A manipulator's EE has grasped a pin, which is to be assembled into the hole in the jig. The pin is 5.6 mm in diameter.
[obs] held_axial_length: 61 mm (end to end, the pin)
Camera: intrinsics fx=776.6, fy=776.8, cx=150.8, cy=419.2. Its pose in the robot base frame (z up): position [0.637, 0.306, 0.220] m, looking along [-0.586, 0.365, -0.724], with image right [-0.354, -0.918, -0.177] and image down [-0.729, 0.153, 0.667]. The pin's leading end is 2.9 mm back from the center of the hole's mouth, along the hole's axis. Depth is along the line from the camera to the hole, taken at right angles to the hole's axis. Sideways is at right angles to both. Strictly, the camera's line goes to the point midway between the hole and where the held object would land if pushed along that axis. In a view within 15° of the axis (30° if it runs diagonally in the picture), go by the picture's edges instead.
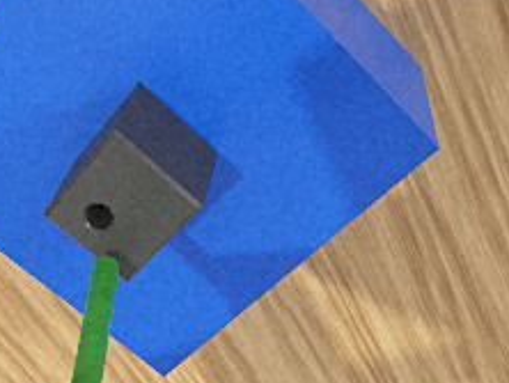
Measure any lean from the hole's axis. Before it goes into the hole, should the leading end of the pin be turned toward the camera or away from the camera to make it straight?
away
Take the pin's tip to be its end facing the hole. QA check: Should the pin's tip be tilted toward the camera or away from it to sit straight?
The tip should be tilted 3° away from the camera.
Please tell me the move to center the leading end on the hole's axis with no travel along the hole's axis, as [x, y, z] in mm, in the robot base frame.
[9.3, -1.4, 0.0]
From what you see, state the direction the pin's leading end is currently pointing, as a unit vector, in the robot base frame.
[0.13, 0.07, -0.99]
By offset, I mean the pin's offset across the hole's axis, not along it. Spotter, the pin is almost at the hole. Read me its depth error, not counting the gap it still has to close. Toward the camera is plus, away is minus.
-7.6 mm
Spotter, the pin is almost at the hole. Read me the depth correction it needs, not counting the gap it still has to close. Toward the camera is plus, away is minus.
+7.6 mm
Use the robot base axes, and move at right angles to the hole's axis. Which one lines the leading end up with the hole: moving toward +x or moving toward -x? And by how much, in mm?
+x, 9.3 mm
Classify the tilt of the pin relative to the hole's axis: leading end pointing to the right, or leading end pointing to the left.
Left
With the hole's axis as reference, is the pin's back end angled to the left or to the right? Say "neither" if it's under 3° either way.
Right
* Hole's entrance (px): (98, 217)
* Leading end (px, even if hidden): (106, 264)
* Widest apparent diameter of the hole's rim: 29 px
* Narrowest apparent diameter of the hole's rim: 24 px
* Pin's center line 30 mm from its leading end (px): (89, 363)
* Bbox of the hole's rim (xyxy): [85, 204, 112, 230]
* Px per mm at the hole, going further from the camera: 4.2
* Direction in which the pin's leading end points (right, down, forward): [0.07, -0.75, 0.66]
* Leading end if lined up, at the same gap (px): (95, 224)
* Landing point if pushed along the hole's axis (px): (109, 257)
